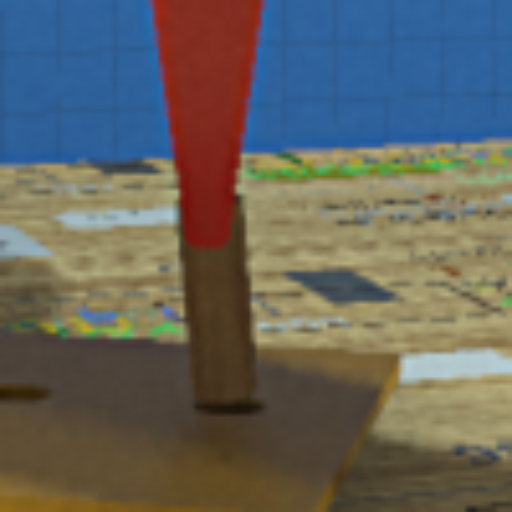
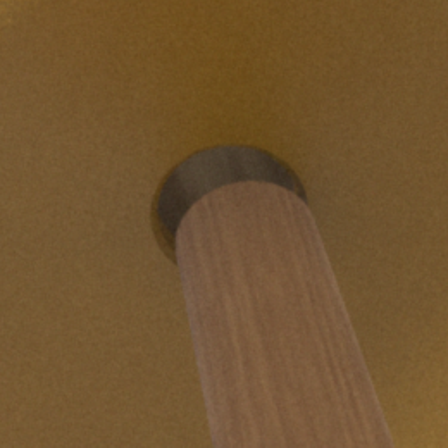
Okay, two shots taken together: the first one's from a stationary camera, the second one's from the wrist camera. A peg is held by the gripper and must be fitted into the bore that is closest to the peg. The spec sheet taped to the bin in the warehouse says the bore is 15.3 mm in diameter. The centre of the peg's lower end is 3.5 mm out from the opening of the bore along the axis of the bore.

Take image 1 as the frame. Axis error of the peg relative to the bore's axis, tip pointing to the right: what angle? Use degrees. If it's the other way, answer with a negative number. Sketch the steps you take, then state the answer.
Tip at x=225, y=391
30 mm back along its center line: x=214, y=260
If it were straight, that would be at x=226, y=258
The difference has a component of 12.0 px to the left
At about 4.61 px/mm, that's 12.0 / 4.61 = 2.6 mm
Its tail end leans asin(2.6 / 30) = 5° that way, so its tip points to the right
Final answer: +5
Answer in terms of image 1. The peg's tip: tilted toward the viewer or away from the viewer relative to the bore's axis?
Away
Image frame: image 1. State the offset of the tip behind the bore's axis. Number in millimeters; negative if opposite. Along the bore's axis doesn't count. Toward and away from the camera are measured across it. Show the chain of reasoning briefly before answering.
Image 1: tip at x=225, y=391, bore at x=230, y=405
Image 2: tip at x=245, y=240, bore at x=229, y=214
Let g be the gap along the axis, d the offset away from image 1's camera, and s the offset to the right in image 1
s ≈ -1.1 mm
In image 1 it looks 3.0 mm out along the axis: 0.97 g + 0.26 d = 3.0
In image 2 it looks 1.1 mm across the axis (right is positive): -0.98 d + 0.2 s = 1.1
Solving: g = 3.5 mm, d = -1.3 mm
Final answer: -1.3
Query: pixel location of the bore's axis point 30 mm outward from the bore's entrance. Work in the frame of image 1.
x=231, y=272
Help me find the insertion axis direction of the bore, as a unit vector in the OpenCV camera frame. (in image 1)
[-0.02, 0.97, 0.24]
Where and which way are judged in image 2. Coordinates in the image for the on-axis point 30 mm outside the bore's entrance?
x=267, y=396
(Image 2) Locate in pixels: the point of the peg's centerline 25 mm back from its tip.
x=293, y=415
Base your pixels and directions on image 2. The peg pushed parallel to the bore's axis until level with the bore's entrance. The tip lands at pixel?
x=242, y=222
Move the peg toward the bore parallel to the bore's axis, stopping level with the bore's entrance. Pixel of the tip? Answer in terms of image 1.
x=224, y=407
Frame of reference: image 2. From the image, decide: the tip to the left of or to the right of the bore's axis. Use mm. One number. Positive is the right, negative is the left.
+1.1
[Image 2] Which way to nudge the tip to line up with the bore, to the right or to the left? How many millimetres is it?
Left, 1.1 mm
